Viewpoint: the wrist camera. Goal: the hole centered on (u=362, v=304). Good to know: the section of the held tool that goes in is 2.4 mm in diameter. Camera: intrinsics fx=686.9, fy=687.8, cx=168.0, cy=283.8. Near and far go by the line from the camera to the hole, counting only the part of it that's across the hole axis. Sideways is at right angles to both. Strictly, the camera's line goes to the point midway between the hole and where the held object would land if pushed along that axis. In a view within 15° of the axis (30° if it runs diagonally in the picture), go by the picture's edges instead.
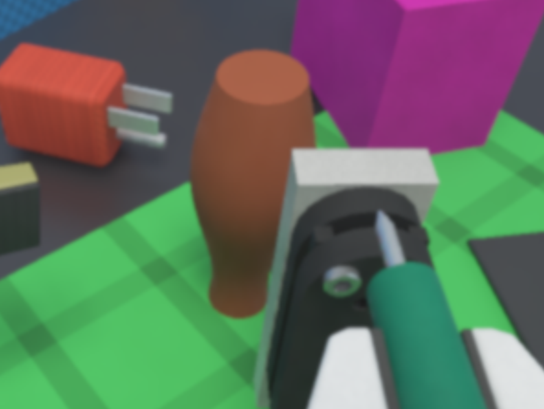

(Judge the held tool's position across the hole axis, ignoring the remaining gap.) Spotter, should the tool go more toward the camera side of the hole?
No
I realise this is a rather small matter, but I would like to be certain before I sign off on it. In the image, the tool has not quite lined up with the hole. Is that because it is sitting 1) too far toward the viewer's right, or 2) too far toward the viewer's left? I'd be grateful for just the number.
1
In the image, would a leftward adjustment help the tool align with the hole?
Yes
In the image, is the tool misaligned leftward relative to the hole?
No
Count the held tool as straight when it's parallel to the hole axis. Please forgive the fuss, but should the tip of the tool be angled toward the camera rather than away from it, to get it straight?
Yes
